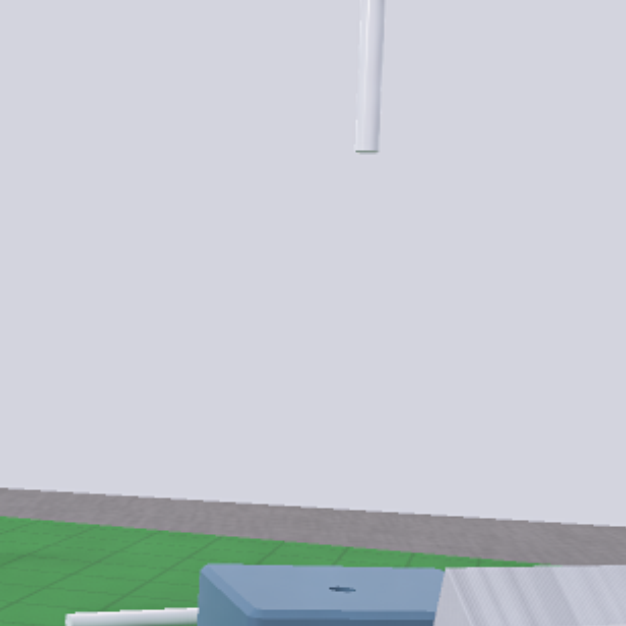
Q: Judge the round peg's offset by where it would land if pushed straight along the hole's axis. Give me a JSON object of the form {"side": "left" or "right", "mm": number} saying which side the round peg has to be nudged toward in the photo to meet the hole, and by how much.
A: {"side": "right", "mm": 1.4}
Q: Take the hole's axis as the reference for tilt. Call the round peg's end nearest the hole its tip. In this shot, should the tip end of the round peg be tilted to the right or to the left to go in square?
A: It should be tilted to the left.
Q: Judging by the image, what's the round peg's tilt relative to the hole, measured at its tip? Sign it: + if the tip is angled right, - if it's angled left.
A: 2°
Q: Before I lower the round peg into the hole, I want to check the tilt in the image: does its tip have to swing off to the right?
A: No
